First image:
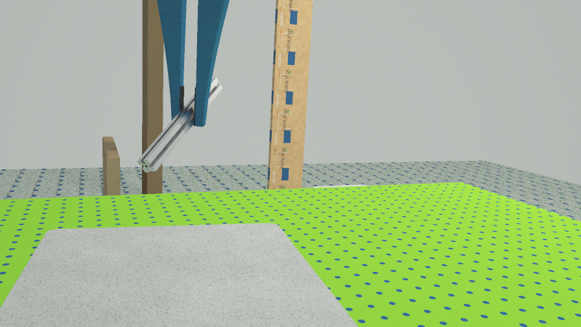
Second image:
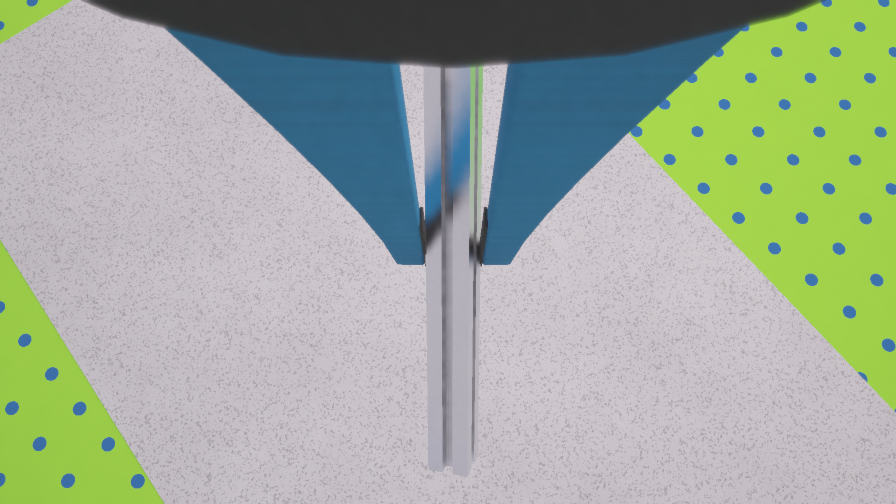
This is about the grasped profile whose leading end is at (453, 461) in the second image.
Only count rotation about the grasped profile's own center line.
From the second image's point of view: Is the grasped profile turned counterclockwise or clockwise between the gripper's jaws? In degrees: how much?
clockwise, 17°
